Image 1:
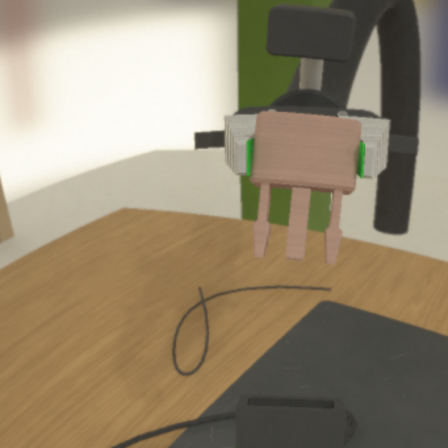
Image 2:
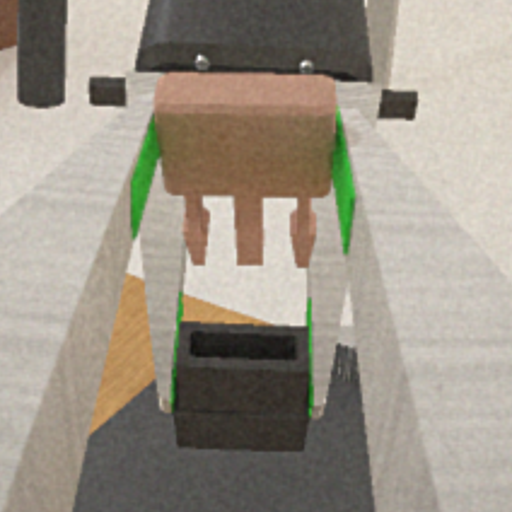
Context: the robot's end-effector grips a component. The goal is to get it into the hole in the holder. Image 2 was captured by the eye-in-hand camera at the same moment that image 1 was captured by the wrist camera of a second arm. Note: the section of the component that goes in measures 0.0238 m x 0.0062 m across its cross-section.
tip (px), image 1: (294, 260)
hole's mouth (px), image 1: (291, 402)
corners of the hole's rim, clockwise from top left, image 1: (248, 397), (334, 400), (336, 408), (246, 405)
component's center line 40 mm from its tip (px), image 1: (309, 119)
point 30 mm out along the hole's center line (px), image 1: (295, 294)
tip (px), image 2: (250, 254)
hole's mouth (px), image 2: (243, 346)
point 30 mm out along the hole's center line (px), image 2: (246, 266)
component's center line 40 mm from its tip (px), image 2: (244, 91)
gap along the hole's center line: 39 mm
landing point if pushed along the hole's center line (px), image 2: (246, 360)
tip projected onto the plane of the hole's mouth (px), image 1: (288, 398)
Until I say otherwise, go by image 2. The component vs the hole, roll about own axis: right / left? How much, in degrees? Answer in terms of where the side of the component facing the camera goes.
left, 1°
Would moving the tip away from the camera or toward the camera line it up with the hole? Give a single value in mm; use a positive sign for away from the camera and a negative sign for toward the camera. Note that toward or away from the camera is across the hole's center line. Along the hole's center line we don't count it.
4
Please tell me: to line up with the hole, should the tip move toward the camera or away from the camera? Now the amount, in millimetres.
away, 4 mm
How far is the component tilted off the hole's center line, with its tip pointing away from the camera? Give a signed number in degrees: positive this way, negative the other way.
0
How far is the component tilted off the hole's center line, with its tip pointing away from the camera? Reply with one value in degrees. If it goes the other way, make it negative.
0
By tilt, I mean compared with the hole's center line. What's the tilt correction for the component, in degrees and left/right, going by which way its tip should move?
3° left
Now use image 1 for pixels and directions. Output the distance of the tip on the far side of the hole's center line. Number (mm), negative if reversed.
4
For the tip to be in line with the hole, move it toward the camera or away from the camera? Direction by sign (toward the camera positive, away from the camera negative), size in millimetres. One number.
4
